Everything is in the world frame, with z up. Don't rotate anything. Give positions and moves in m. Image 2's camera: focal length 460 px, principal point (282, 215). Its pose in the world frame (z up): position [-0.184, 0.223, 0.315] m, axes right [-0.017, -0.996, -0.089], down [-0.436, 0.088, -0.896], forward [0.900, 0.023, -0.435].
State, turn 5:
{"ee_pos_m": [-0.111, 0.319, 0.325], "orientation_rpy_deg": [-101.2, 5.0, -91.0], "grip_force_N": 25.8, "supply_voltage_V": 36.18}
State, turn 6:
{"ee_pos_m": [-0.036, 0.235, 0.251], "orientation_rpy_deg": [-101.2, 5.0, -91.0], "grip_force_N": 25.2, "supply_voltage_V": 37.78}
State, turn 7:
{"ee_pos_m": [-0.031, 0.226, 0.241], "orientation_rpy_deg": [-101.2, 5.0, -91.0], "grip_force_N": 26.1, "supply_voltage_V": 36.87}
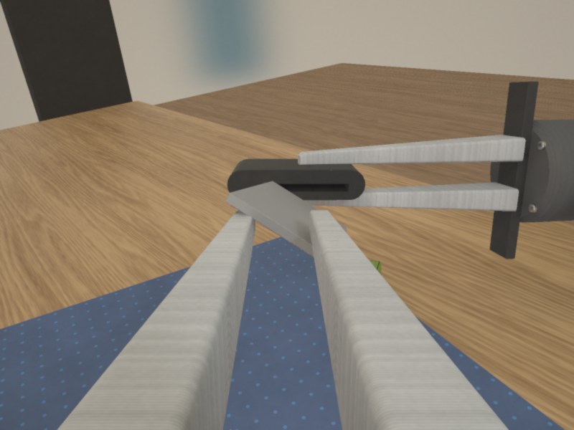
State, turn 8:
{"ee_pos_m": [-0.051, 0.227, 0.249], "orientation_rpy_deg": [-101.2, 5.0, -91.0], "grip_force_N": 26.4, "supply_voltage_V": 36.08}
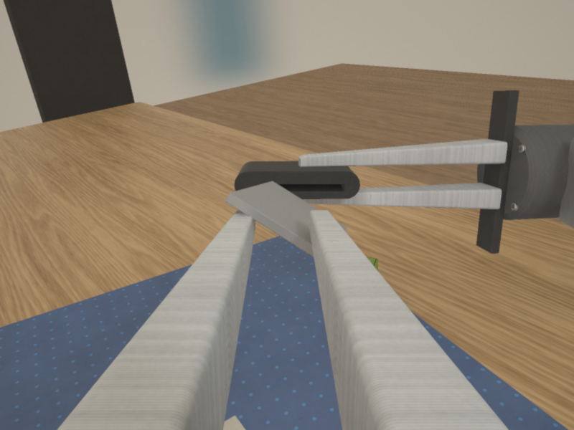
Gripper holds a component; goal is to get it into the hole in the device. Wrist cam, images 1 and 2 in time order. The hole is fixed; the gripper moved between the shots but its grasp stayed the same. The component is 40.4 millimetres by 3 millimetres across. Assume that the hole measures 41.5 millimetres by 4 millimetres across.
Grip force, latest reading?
26.4 N
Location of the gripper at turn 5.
[-0.111, 0.319, 0.325]
